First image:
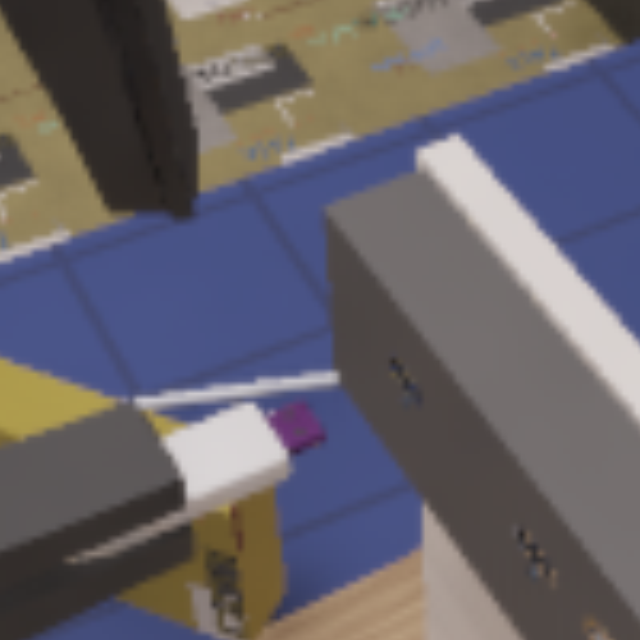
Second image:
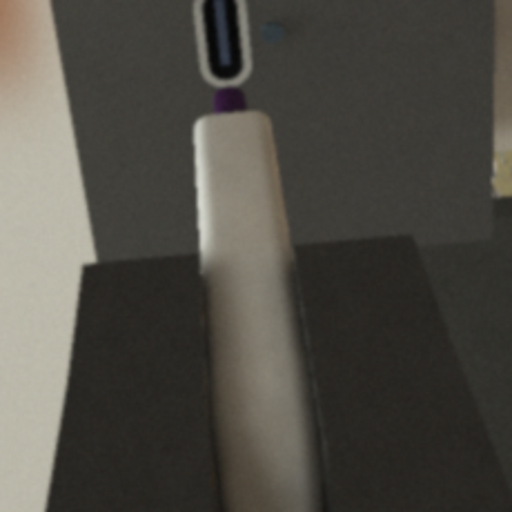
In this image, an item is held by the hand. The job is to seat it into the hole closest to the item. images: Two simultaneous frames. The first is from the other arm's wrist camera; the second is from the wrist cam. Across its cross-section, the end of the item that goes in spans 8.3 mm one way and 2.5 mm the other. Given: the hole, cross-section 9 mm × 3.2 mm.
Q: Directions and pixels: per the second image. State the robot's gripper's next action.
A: It's lined up and straight, so guide it straight in.
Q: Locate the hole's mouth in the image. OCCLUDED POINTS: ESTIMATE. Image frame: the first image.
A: (406, 381)
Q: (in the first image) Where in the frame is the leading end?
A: (314, 420)
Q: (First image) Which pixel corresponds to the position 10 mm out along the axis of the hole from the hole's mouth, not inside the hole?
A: (346, 406)
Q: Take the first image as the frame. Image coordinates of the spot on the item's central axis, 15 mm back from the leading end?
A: (221, 459)
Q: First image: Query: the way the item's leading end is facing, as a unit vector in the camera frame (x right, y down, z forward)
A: [0.87, -0.38, 0.32]
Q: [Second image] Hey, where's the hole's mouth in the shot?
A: (222, 36)
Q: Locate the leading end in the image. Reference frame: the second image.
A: (232, 130)
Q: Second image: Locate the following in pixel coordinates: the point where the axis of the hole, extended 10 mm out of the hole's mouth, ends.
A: (229, 95)
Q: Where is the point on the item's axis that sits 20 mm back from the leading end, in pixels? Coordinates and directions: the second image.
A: (251, 308)
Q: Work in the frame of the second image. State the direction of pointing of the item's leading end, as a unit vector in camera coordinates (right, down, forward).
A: [0.02, -0.45, 0.89]
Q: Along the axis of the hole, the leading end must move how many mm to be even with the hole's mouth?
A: 15 mm
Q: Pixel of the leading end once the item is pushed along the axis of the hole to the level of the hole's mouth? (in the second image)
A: (222, 36)
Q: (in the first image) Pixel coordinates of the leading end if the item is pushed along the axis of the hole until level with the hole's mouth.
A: (406, 381)
